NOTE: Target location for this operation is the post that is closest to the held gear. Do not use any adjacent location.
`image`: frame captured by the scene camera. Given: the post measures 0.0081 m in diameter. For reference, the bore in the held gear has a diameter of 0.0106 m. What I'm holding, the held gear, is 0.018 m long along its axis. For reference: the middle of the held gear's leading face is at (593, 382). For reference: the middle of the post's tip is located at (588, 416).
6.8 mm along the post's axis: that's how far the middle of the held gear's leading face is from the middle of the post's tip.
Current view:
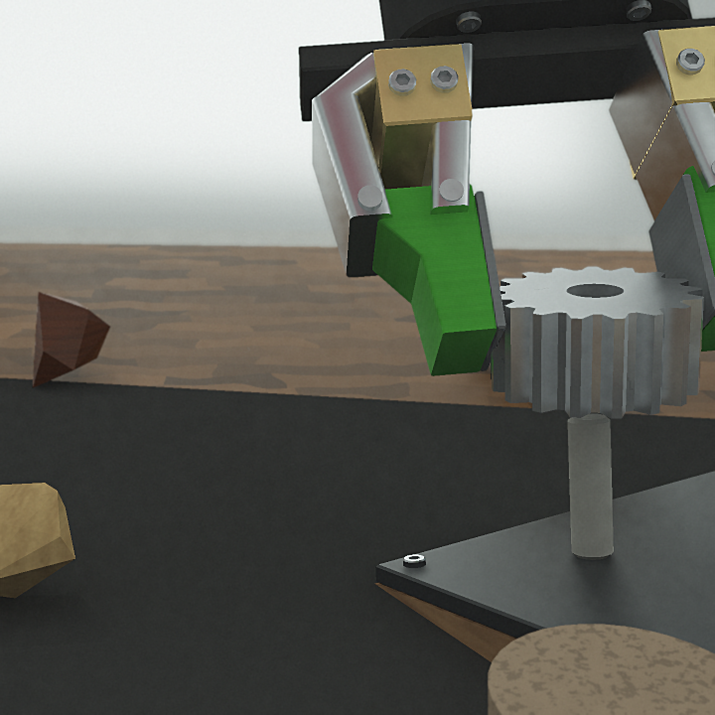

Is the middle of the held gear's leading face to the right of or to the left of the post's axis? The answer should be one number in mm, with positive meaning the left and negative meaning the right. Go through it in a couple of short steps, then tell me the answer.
Leading end at (593, 382), post at (588, 416)
Gap along the axis ≈ 6.8 mm
Pushed straight on, it lands at (593, 417)
Its miss has a component of 5.3 px to the right
Scale that way ≈ 5.3 px/mm
Offset = 5.3 / 5.3 = 1.0 mm
=> -1.0
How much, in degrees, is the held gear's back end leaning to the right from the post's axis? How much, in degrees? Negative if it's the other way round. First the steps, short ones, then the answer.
Leading end at (593, 382)
10 mm back along its center line: (594, 332)
If it were straight, that would be at (591, 330)
The difference has a component of 2.4 px to the right
At about 5.39 px/mm, that's 2.4 / 5.39 = 0.4 mm
Its back end leans asin(0.4 / 10) = 2° that way, so its leading end points to the left
=> 2
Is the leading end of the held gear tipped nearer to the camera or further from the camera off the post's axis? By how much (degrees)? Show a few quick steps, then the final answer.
Leading end at (593, 382)
10 mm back along its center line: (594, 332)
If it were straight, that would be at (591, 330)
The difference has a component of 1.0 px nearer to the camera
At about 0.62 px/mm, that's 1.0 / 0.62 = 1.6 mm
Its back end leans asin(1.6 / 10) = 9° that way, so its leading end points further from the camera
=> 9 degrees further
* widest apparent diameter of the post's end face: 34 px
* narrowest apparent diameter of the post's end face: 6 px
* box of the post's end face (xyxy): [571, 413, 605, 419]
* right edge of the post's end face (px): (606, 416)
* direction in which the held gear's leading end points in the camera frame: [0.04, 0.95, 0.30]
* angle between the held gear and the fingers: 38 degrees
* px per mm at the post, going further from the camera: 1.0
